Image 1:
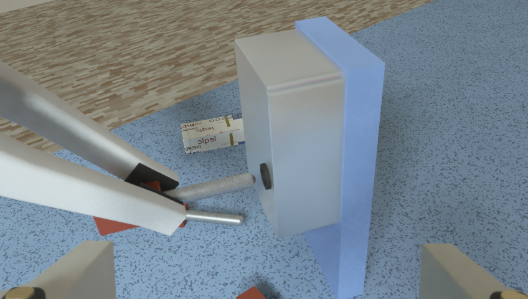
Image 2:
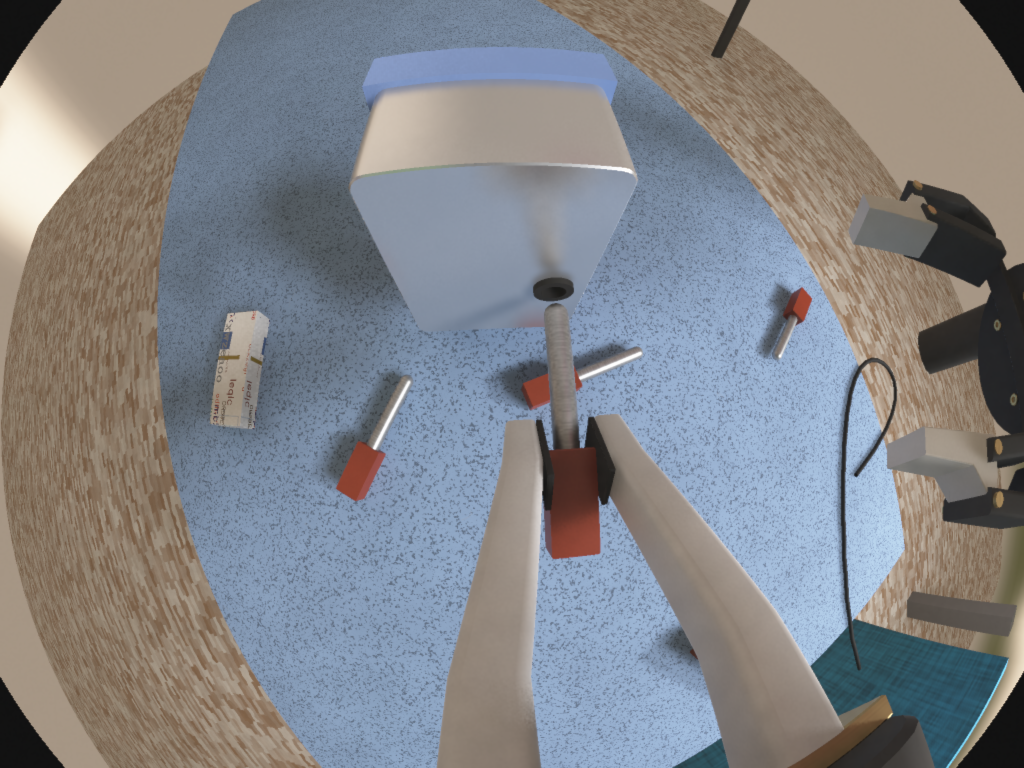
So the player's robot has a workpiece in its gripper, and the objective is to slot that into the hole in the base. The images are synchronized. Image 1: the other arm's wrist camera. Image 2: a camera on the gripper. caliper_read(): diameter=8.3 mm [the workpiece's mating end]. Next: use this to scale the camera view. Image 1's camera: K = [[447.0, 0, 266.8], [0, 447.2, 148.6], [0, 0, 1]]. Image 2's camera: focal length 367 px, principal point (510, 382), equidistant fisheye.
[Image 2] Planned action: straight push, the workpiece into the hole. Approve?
Yes. It's lined up and straight, so guide it straight in.
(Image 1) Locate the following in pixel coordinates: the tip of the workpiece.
(255, 178)
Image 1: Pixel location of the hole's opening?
(263, 176)
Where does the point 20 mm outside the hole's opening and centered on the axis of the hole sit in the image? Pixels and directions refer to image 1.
(226, 185)
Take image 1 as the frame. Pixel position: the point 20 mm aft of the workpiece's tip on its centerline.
(217, 187)
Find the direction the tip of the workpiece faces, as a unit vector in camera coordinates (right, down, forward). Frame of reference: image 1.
[0.96, -0.21, 0.19]
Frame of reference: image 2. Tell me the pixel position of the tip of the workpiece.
(555, 304)
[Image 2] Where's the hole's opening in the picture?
(553, 292)
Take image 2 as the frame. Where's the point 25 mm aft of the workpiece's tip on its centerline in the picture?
(561, 376)
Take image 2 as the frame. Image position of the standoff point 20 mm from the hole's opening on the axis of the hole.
(559, 347)
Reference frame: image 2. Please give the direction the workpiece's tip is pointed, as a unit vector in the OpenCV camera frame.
[-0.05, -0.97, 0.22]
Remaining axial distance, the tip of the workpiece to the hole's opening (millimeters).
5 mm
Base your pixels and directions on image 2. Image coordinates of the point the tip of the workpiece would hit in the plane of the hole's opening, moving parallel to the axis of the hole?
(553, 292)
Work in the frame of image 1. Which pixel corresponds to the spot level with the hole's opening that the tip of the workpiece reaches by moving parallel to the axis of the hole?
(263, 176)
